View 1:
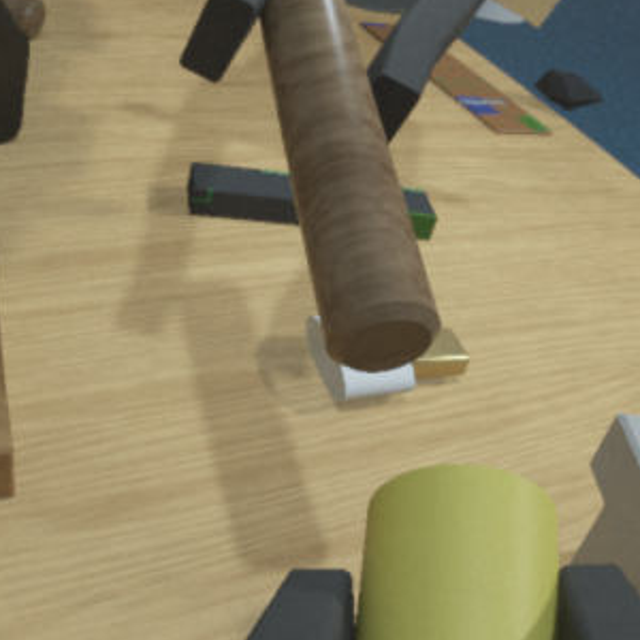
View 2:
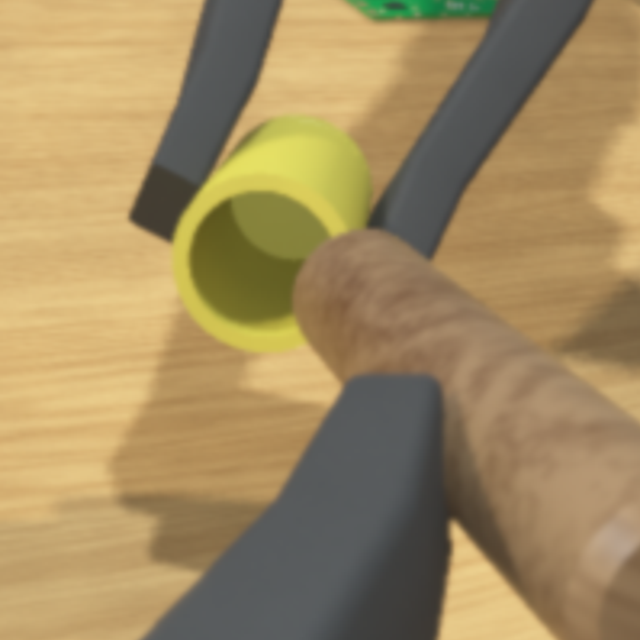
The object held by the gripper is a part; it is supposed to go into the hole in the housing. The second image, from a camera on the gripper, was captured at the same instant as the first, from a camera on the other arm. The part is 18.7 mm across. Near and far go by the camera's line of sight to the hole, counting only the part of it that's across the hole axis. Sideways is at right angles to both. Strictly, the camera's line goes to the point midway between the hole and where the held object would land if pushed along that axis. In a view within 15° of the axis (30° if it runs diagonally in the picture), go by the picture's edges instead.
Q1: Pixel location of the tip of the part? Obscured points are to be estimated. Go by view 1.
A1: [386, 347]
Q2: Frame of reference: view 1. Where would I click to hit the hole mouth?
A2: [462, 518]
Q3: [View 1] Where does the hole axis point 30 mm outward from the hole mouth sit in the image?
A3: [467, 365]
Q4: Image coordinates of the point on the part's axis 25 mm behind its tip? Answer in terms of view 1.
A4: [355, 227]
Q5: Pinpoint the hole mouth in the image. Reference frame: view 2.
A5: [262, 264]
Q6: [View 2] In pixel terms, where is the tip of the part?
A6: [357, 293]
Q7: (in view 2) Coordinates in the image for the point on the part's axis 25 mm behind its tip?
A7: [414, 349]
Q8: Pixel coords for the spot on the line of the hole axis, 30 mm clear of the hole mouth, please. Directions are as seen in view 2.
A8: [233, 328]
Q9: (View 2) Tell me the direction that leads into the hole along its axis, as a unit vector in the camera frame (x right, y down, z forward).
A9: [-0.09, -0.18, 0.98]
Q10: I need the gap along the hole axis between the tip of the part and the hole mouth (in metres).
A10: 0.0243
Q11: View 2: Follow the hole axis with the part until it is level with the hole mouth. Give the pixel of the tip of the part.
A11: [367, 245]
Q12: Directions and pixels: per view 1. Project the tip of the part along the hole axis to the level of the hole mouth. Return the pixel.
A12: [372, 476]
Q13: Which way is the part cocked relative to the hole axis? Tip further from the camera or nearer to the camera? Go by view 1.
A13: Further
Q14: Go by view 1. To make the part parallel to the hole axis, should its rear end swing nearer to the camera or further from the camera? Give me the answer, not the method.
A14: Further
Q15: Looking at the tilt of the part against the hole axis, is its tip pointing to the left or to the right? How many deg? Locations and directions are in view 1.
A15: 17.2° right
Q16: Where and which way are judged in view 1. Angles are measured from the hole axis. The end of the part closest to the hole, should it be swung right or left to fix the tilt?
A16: It should be swung left.
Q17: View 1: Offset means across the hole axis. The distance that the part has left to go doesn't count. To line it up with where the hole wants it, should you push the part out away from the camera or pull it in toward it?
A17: Push out
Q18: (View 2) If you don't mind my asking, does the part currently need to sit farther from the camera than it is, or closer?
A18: farther
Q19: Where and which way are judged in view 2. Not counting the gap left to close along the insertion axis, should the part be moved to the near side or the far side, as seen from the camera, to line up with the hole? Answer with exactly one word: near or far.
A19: far
